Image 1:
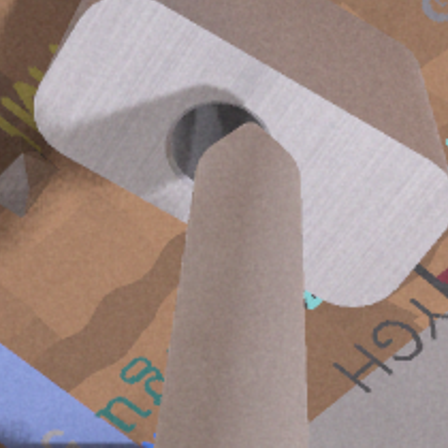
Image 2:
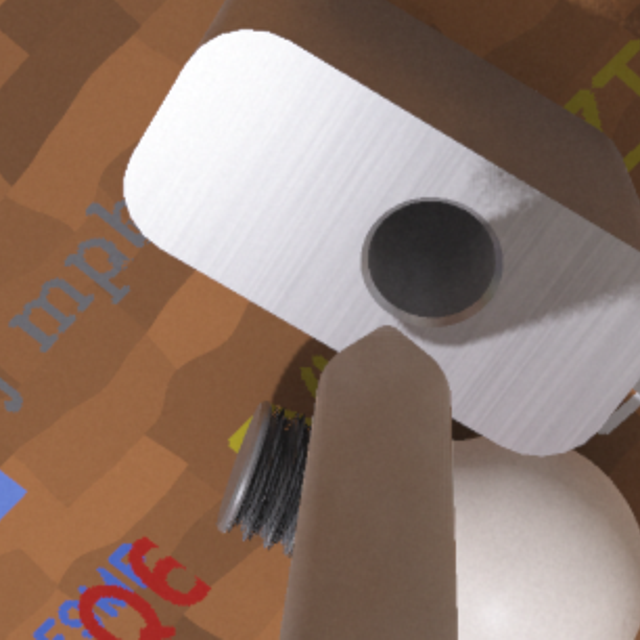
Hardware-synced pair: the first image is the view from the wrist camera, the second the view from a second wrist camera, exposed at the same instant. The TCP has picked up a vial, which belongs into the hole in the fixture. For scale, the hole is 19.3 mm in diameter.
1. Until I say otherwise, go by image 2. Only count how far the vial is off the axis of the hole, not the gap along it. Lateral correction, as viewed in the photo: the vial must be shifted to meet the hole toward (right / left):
Right
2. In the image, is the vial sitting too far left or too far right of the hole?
Left
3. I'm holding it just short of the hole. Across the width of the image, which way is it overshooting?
To the left.
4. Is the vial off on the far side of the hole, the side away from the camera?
Yes
